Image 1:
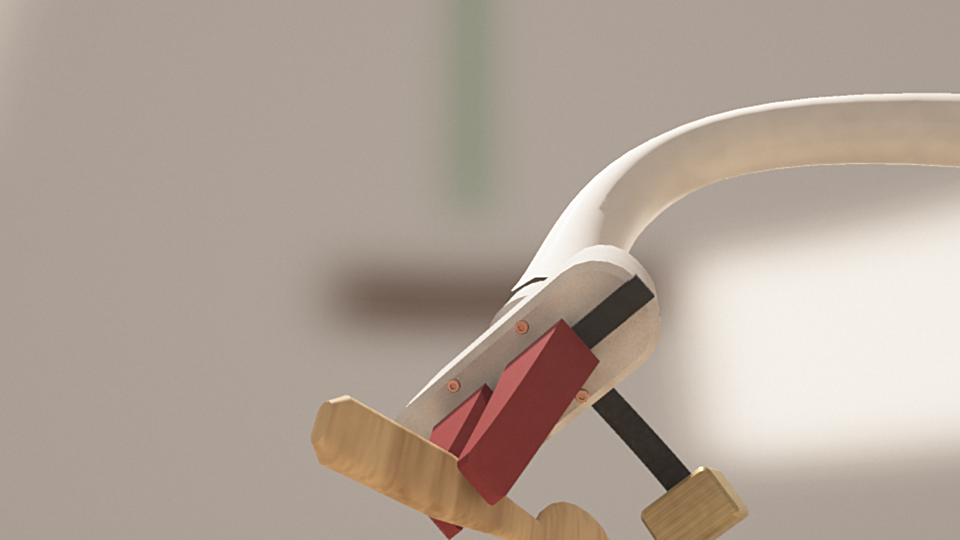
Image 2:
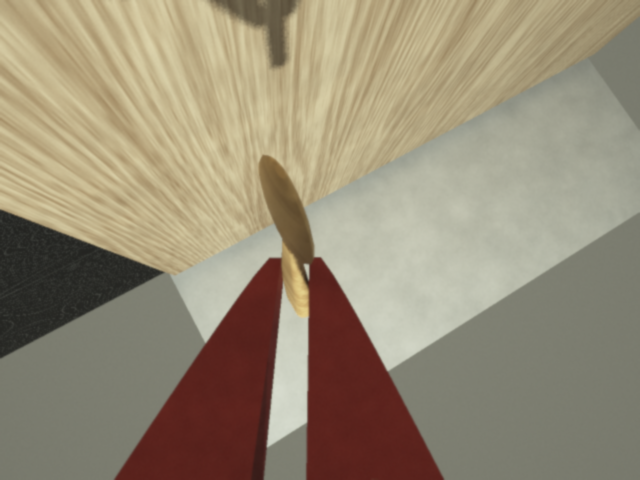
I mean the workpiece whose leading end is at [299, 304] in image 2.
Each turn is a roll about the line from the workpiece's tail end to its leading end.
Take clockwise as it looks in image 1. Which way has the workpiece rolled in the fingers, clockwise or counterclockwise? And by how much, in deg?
Clockwise, 30°
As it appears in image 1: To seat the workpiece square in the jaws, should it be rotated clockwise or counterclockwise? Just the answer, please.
Counterclockwise
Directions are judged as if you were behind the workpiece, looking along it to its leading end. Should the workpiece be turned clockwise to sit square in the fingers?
Yes
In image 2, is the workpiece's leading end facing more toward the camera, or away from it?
Away
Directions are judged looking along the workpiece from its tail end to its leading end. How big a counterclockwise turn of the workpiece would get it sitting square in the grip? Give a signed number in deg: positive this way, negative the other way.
-30
